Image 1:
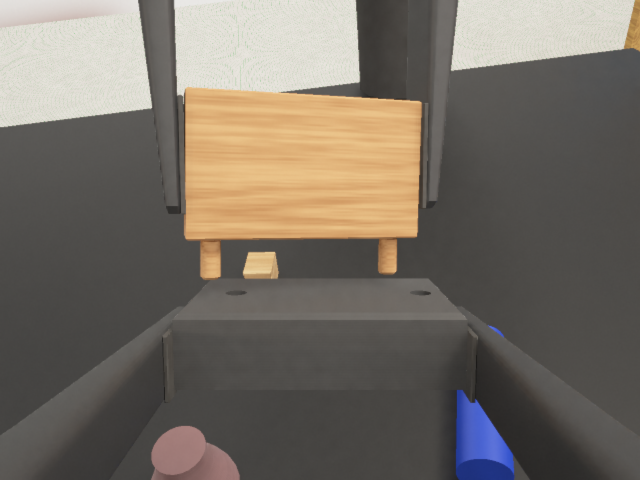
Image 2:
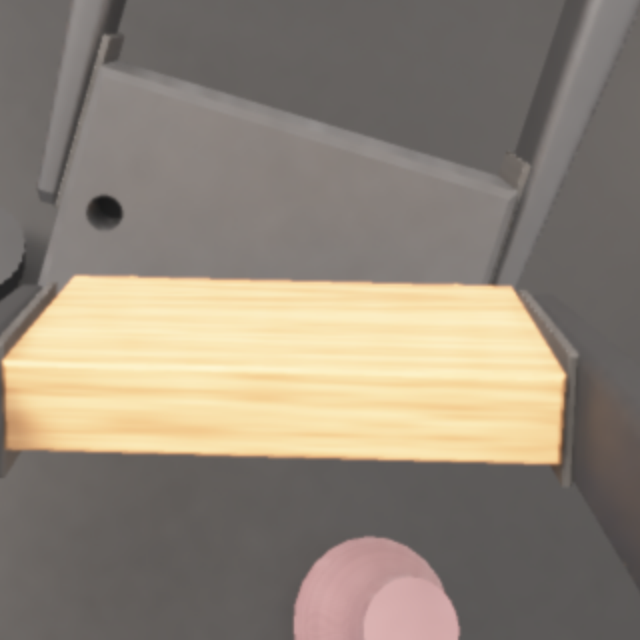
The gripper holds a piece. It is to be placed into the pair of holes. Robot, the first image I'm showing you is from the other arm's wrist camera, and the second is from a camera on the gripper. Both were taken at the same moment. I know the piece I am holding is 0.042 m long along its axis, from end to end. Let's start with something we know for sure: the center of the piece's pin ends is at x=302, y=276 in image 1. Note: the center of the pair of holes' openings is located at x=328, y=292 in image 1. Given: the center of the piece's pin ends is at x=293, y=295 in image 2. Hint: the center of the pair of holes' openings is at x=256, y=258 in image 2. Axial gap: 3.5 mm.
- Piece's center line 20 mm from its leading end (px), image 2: x=289, y=342
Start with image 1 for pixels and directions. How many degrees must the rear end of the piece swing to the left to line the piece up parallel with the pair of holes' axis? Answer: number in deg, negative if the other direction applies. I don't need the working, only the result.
1.1
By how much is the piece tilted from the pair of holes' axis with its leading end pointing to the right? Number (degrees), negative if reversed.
-1.1
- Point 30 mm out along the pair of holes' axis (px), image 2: x=247, y=319
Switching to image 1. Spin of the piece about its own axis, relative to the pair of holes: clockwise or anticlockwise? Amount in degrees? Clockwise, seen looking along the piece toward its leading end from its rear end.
15.9° anticlockwise
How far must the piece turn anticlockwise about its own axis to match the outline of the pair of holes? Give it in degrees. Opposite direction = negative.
-15.9
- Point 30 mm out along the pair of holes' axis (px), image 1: x=328, y=165
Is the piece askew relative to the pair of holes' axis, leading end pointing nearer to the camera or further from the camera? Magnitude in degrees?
1.4° nearer
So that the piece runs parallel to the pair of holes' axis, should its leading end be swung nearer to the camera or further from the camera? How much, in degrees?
1.4° further
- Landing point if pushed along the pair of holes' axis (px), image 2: x=293, y=288
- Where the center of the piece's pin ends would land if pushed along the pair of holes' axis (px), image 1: x=302, y=290
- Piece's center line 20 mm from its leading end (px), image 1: x=304, y=192
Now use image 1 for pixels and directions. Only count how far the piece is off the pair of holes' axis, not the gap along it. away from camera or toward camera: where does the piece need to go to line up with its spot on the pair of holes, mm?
toward camera, 2.7 mm
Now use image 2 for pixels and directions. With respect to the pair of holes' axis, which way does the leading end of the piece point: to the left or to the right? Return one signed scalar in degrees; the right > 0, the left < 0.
1.5
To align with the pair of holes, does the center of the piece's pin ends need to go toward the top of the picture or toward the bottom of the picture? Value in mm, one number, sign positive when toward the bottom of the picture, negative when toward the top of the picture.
-4.3
